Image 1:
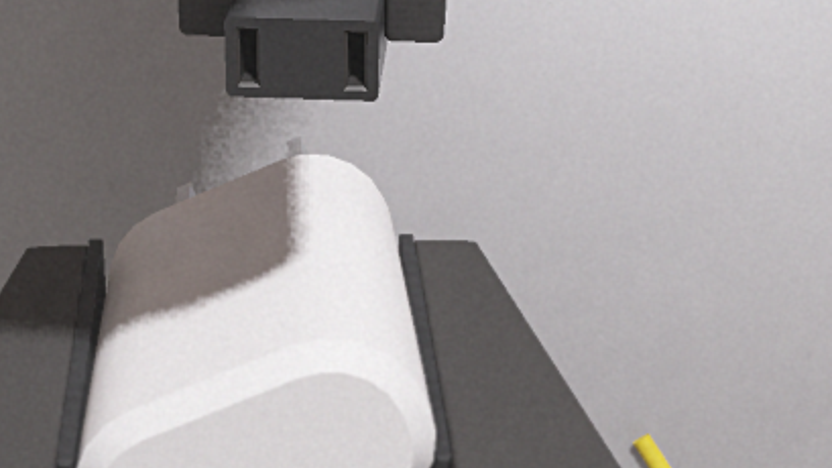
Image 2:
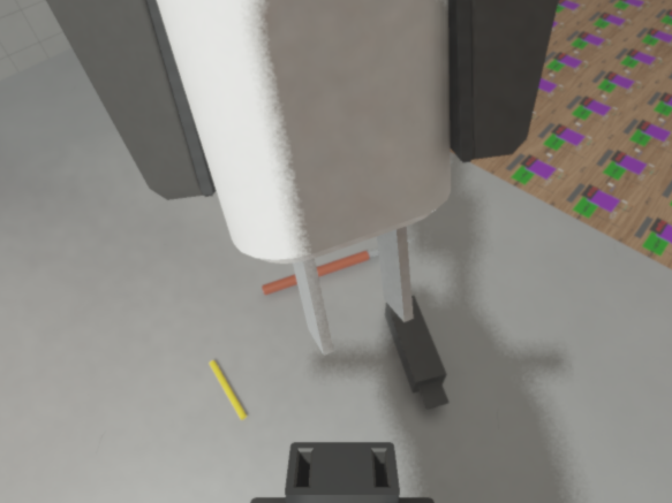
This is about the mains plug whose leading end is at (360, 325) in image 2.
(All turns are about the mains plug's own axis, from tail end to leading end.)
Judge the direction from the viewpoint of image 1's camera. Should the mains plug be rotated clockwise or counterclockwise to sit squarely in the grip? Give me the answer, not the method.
clockwise
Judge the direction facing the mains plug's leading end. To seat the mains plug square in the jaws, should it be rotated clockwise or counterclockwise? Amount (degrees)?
23° counterclockwise
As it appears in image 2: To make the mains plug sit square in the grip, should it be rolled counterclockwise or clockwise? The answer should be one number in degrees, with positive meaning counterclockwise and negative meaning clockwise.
-23
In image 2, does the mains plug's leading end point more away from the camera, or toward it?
away
